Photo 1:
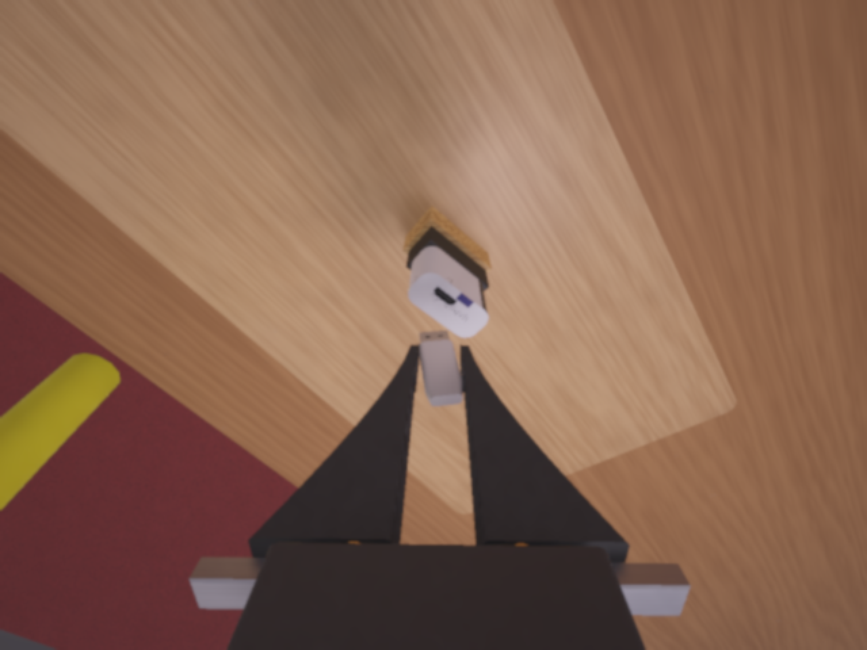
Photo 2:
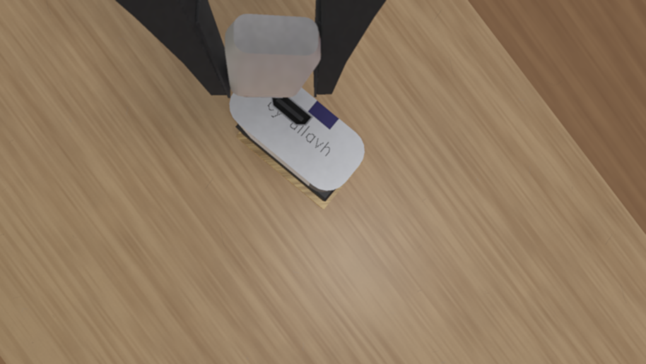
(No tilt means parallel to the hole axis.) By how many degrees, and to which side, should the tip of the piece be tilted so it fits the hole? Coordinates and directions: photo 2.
8° to the right

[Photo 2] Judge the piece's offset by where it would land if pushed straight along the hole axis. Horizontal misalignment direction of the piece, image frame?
left

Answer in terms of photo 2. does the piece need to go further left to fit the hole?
no

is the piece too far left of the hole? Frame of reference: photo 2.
yes

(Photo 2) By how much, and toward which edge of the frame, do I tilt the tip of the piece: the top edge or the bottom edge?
4° toward the bottom edge

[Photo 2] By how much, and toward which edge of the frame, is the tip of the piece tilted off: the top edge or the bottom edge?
4° toward the top edge

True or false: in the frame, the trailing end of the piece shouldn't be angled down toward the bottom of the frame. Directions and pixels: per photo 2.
True

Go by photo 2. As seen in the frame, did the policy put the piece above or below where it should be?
Below

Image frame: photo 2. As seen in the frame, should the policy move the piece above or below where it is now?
Above

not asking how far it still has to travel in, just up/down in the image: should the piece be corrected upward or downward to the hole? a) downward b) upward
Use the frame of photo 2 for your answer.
b

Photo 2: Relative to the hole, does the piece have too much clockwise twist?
No.

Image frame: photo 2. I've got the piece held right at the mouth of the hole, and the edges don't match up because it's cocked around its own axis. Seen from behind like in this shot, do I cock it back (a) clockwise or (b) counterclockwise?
a

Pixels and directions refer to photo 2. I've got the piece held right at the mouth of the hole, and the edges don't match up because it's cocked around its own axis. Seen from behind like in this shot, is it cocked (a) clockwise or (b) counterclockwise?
b
